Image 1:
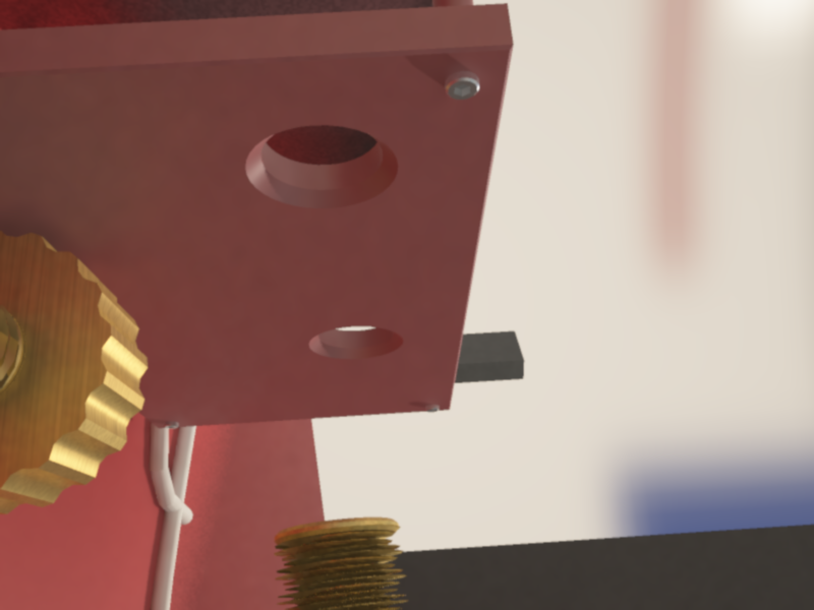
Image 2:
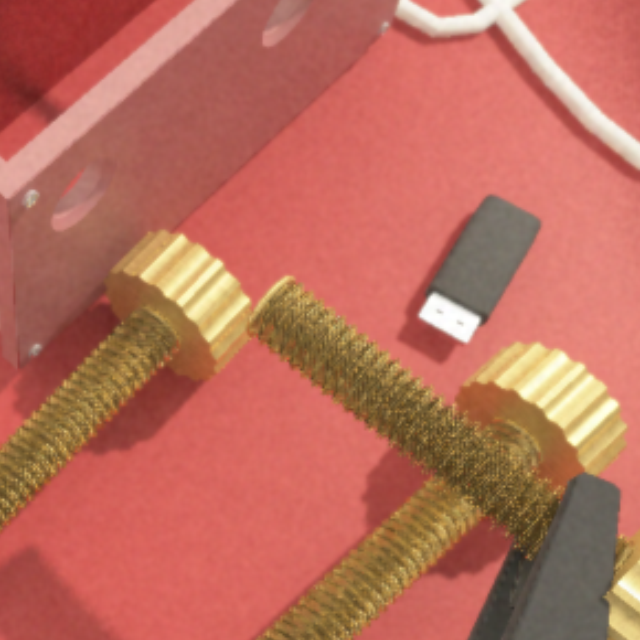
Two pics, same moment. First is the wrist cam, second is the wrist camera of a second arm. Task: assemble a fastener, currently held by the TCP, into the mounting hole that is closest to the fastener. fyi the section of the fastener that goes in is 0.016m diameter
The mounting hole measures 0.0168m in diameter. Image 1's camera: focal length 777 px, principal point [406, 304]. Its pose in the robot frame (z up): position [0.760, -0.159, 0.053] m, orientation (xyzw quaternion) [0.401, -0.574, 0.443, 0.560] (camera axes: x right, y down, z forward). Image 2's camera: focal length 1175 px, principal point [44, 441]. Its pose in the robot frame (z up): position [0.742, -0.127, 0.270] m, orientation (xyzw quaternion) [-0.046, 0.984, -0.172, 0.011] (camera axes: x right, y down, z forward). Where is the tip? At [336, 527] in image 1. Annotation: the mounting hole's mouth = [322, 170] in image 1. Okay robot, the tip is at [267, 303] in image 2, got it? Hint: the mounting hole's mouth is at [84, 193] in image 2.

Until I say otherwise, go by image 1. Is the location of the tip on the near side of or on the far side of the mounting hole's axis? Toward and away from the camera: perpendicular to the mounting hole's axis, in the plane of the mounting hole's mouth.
far side

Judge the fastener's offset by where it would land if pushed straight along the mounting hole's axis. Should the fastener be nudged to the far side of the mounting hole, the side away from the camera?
No

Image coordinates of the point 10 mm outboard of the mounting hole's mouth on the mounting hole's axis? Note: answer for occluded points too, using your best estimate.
[324, 235]

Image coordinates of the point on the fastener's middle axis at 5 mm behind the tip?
[339, 569]

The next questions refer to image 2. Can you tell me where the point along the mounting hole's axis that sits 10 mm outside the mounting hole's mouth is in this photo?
[117, 220]

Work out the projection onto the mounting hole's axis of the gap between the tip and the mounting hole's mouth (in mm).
46.6 mm

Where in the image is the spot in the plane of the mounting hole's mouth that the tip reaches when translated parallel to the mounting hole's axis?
[109, 171]

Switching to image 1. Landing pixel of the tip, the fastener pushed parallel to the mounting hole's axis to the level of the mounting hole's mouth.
[327, 200]
